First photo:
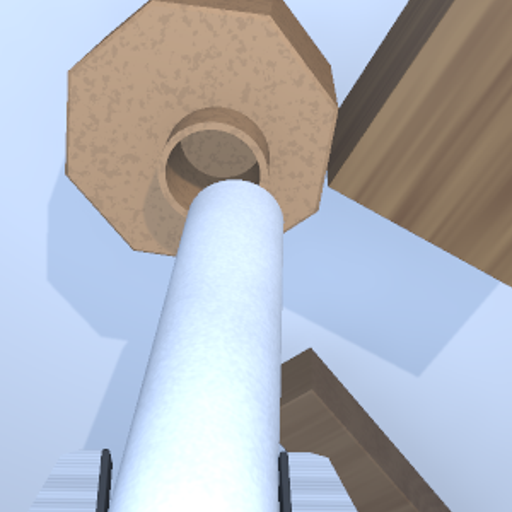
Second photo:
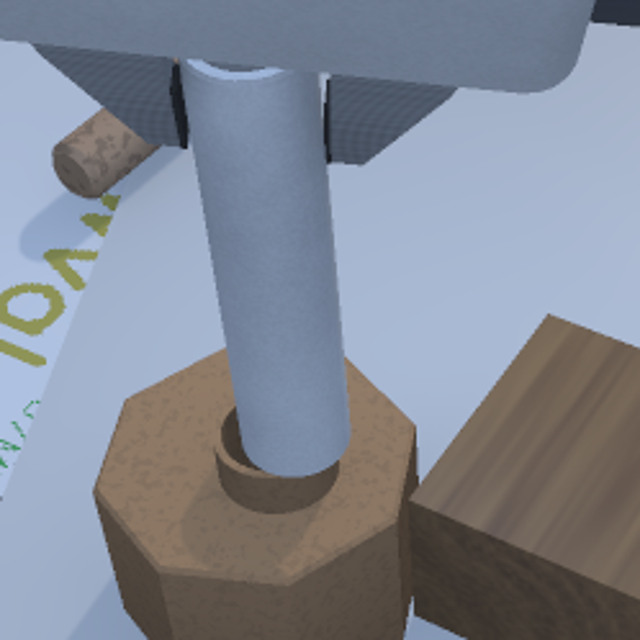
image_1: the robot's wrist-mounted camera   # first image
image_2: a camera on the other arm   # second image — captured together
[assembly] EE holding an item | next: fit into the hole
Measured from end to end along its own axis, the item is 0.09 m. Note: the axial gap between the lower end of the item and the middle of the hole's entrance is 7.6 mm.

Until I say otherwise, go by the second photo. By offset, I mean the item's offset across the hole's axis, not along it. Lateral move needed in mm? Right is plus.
-4.1 mm

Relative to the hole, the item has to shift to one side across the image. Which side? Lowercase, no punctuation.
left

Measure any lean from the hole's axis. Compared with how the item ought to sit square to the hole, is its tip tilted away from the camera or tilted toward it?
Away from the camera

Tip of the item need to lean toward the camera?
Yes

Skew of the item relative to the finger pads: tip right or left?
Right

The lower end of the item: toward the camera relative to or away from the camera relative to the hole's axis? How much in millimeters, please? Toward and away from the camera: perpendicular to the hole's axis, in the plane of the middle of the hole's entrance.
Toward, 8.6 mm

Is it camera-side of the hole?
Yes.
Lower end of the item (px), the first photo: (235, 223)
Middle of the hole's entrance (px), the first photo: (212, 175)
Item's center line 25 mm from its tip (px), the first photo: (225, 288)
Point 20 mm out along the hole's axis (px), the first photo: (202, 214)
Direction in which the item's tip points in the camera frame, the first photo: [0.10, -0.47, 0.88]
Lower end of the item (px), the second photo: (296, 434)
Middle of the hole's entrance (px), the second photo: (274, 430)
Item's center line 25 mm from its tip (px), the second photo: (284, 343)
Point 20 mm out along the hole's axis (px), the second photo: (263, 357)
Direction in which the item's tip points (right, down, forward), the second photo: [0.02, 0.62, 0.79]
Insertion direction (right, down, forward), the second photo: [0.02, 0.65, 0.76]
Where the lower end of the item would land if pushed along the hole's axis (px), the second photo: (299, 461)
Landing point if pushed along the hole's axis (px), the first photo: (237, 208)
